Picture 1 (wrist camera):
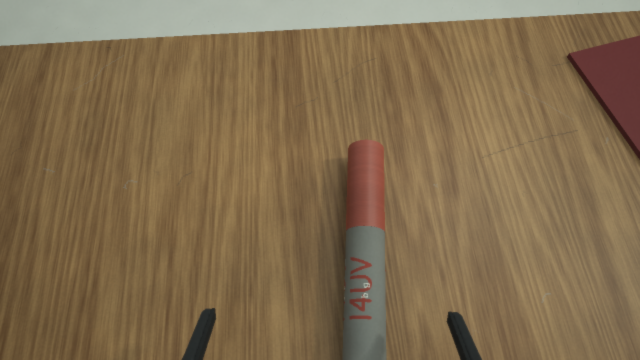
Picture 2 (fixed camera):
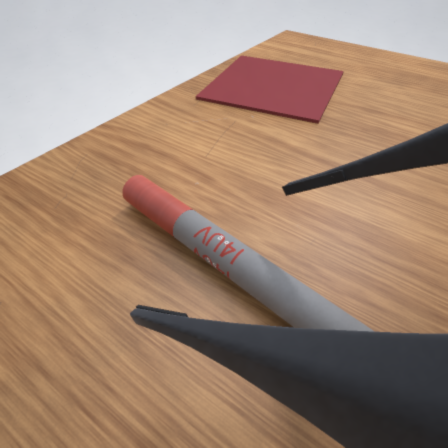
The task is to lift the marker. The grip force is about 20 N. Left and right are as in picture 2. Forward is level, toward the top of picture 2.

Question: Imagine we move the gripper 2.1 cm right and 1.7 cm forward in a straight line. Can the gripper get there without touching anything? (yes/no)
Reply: yes
